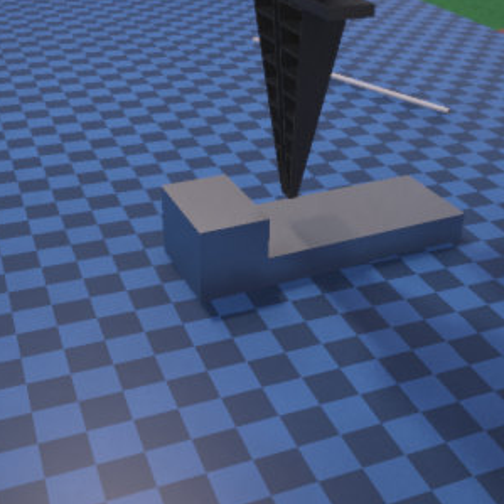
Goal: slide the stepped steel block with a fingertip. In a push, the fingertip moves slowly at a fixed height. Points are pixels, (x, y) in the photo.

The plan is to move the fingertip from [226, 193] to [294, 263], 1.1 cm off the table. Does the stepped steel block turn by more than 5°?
Yes
